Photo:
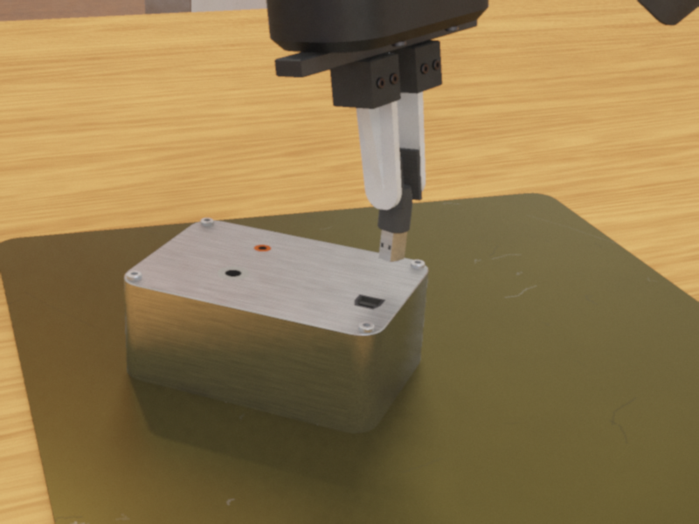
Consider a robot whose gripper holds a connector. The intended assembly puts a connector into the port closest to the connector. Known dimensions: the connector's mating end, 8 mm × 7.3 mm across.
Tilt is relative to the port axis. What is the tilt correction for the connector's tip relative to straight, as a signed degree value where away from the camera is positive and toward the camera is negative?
+5°
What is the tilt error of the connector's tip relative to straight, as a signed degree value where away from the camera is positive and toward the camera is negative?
-5°
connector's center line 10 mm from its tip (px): (392, 233)
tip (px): (390, 258)
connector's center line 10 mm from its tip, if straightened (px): (392, 234)
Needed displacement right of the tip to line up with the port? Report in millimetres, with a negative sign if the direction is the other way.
-7.2
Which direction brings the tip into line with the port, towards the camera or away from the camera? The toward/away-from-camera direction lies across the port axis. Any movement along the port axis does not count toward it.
towards
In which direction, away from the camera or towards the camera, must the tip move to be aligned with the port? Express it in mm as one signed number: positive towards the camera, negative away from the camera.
17.3
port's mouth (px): (368, 302)
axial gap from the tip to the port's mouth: 10.9 mm
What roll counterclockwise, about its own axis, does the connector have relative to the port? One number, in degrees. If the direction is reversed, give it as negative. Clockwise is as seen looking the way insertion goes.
-20
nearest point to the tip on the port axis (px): (369, 276)
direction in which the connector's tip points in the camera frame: [-0.09, 0.94, 0.33]
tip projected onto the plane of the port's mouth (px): (388, 283)
